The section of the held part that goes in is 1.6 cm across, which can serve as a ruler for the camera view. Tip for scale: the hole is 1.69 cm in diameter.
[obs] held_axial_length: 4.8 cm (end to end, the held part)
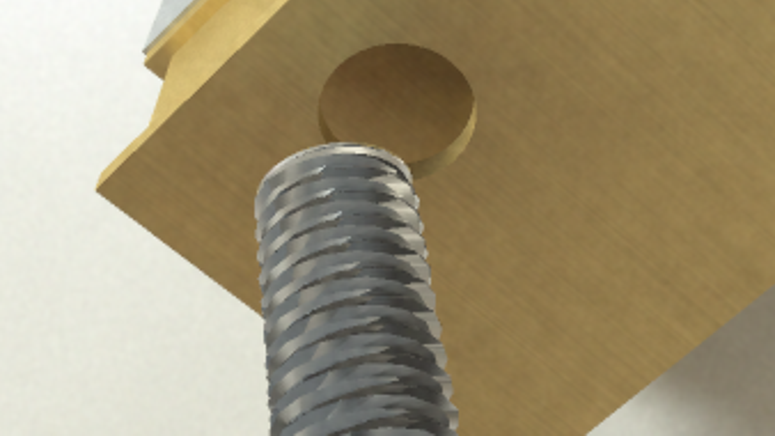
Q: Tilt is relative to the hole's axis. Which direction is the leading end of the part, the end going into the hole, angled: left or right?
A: left
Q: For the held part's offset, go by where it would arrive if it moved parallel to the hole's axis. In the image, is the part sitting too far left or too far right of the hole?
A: Left
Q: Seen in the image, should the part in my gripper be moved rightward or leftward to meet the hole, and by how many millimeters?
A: Rightward, 6 mm
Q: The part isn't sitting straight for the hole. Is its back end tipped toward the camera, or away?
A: Away
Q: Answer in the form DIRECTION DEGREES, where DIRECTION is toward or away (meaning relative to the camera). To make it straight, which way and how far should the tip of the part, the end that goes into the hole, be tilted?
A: away 19
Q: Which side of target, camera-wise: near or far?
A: Far.
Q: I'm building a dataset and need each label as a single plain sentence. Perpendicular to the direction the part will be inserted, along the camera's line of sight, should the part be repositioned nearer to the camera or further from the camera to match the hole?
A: It should be repositioned nearer to the camera.
